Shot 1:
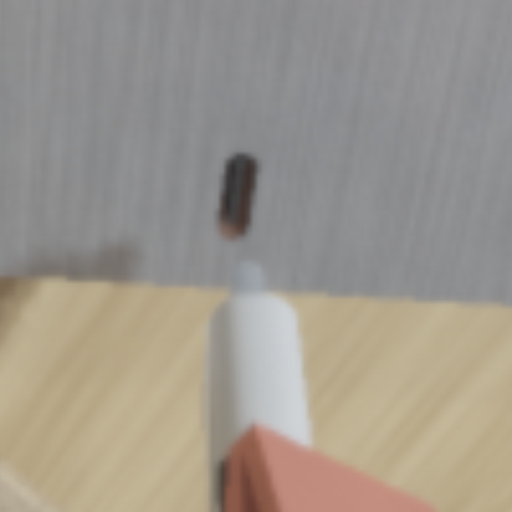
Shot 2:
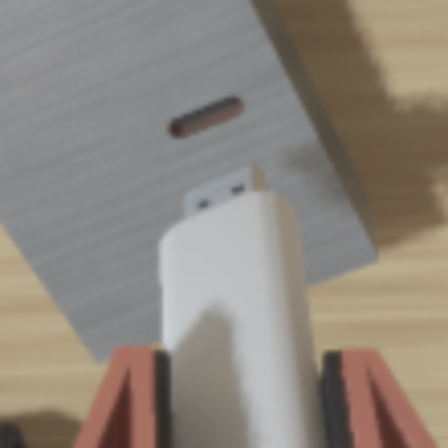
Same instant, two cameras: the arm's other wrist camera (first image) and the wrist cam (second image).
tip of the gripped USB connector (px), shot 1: (243, 303)
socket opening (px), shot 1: (237, 197)
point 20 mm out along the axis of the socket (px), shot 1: (251, 349)
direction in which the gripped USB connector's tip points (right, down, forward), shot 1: [0.00, -0.67, 0.74]
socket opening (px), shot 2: (206, 117)
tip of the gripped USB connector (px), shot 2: (224, 185)
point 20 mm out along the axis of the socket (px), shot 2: (214, 239)
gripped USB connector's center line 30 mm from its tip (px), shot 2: (242, 400)
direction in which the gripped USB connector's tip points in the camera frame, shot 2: [0.00, -0.67, 0.74]
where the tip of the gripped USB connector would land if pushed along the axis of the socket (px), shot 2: (218, 113)
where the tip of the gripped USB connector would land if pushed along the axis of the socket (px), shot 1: (235, 211)

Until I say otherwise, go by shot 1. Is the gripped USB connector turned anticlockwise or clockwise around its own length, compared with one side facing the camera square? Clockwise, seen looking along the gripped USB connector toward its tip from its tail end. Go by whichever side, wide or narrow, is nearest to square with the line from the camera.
clockwise

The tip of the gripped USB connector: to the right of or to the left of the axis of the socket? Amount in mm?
left, 0.3 mm

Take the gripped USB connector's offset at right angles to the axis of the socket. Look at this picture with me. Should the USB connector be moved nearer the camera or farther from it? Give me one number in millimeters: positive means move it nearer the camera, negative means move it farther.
+1.4 mm

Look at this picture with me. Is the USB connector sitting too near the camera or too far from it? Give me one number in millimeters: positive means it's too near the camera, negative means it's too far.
-1.4 mm

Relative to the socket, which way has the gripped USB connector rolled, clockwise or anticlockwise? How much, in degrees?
anticlockwise, 2.7°
